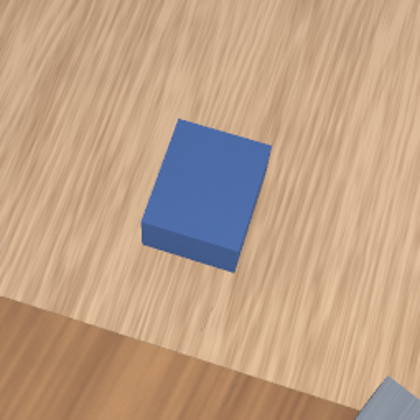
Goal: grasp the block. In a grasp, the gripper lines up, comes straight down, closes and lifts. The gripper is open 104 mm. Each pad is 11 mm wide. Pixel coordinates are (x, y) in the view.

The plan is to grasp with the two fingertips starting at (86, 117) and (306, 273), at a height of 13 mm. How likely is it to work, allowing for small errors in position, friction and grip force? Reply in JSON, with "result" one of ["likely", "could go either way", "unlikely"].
{"result": "likely"}
